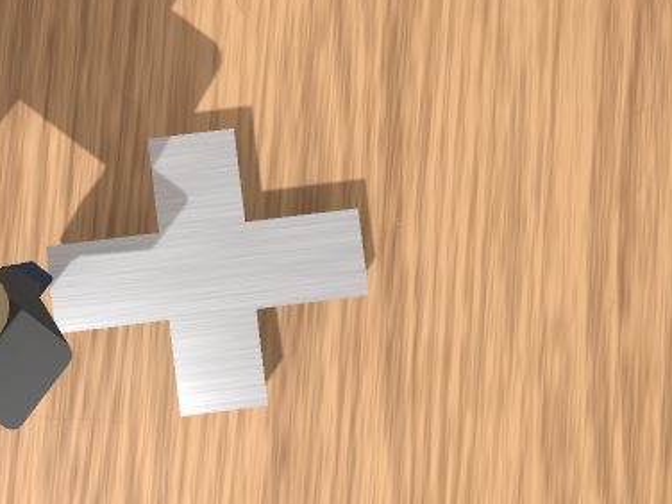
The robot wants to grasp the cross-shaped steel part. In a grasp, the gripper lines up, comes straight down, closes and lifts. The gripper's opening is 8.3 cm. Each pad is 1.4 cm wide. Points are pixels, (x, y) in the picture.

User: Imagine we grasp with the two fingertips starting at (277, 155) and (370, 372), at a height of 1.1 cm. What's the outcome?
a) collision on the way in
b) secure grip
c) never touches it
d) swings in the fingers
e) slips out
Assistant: d
